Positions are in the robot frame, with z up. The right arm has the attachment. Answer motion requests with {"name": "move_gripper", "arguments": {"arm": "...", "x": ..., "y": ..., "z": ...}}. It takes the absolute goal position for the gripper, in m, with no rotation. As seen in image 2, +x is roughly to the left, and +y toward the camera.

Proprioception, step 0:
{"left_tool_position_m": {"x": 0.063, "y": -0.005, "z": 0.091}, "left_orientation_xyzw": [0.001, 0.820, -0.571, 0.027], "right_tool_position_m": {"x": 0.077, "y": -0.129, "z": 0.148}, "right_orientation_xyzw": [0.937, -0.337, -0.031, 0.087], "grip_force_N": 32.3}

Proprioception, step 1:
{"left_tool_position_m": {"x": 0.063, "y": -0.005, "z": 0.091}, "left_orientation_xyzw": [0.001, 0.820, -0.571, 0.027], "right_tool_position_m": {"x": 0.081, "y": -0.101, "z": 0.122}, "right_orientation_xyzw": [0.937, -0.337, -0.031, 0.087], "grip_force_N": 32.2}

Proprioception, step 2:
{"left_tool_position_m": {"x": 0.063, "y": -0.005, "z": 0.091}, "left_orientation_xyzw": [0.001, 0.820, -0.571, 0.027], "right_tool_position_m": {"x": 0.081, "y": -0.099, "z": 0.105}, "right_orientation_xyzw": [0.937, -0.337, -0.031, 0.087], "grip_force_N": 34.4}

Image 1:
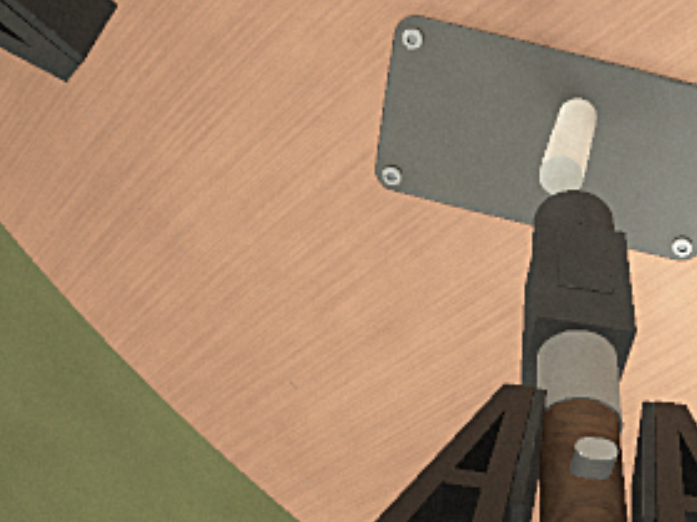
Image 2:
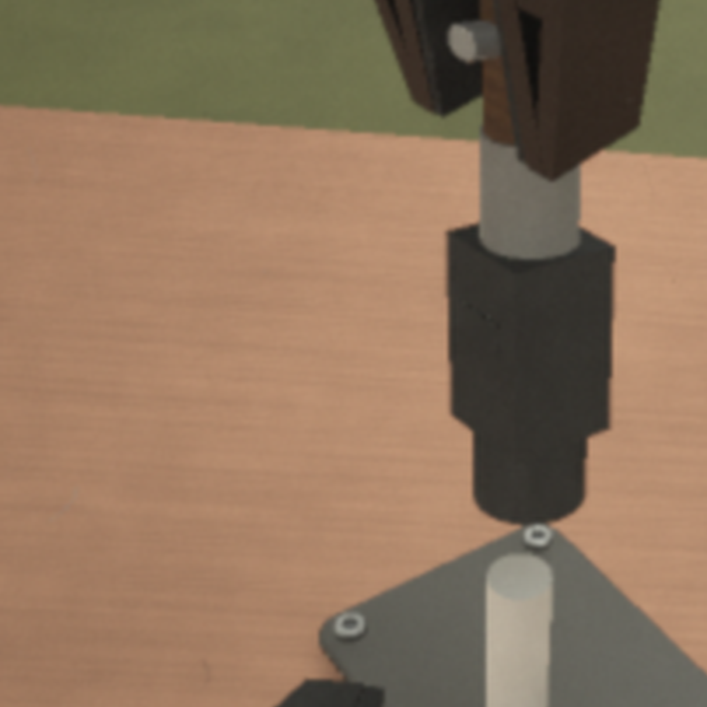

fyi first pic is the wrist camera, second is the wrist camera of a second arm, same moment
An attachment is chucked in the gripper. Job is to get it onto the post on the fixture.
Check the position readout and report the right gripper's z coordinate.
0.105
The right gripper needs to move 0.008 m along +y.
{"name": "move_gripper", "arguments": {"arm": "right", "x": 0.081, "y": -0.091, "z": 0.105}}
